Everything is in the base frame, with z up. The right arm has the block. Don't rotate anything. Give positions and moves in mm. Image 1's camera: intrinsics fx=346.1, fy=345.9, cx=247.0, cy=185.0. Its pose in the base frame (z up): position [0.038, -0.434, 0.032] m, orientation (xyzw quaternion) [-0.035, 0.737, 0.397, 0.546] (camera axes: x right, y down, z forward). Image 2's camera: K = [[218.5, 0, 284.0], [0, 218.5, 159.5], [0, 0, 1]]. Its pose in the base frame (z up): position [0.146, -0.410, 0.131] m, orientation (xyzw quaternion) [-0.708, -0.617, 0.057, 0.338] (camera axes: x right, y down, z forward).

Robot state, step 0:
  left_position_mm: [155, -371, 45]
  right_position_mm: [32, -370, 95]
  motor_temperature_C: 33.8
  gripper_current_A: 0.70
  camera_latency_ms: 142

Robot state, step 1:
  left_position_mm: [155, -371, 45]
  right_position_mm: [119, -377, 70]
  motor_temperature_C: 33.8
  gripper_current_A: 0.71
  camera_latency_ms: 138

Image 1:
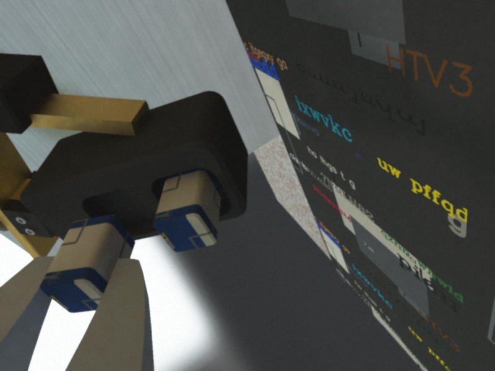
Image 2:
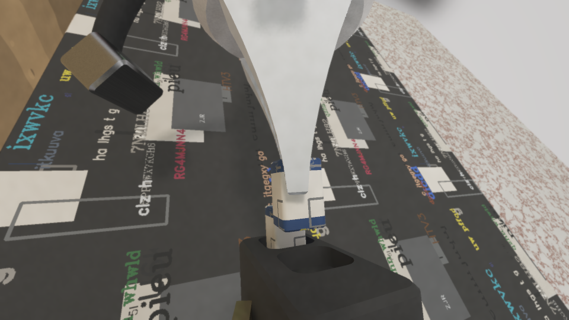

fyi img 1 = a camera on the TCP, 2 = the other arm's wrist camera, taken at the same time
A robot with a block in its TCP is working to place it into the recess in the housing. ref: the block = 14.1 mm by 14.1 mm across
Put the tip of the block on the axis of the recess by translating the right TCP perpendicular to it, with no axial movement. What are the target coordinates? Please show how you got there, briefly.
Now at [119, -377, 70]
Move by [0, 4, 1]
x: 119 + 0 = 119
y: -377 + 4 = -373
z: 70 + 1 = 71
Final answer: [119, -373, 71]
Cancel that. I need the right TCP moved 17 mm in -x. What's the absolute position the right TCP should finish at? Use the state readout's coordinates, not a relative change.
[102, -377, 70]
